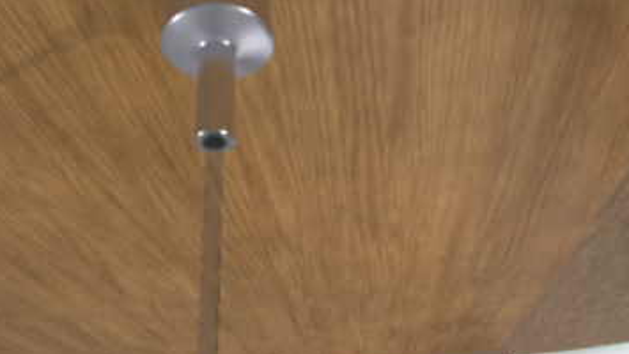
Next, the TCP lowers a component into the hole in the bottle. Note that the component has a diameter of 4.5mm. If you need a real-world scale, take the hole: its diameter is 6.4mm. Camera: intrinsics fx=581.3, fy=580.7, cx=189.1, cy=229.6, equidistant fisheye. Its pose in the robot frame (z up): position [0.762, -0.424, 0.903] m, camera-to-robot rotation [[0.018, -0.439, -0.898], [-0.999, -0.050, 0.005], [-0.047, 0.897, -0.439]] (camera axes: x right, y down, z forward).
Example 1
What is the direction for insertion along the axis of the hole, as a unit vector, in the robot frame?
[0.00, 0.00, -1.00]
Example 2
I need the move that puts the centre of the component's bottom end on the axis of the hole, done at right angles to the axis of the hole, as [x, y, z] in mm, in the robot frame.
[0.0, 0.0, 0.0]
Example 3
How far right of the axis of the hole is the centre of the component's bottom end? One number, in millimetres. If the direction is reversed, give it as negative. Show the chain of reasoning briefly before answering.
Leading end at (214,151), hole at (214,143)
Gap along the axis ≈ 2.7 mm
Pushed straight in, it lands at (214,143)
Its miss has a component of 0.0 px right
Scale that way ≈ 3.91 px/mm
Offset = 0.0 / 3.91 = 0.0 mm
Answer: 0.0
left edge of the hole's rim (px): (202,142)
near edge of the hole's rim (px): (214,135)
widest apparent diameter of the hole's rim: 25 px
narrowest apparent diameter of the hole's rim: 14 px
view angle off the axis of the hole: 55°
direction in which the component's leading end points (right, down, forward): [0.05, -0.90, 0.44]
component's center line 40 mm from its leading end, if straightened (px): (209,302)
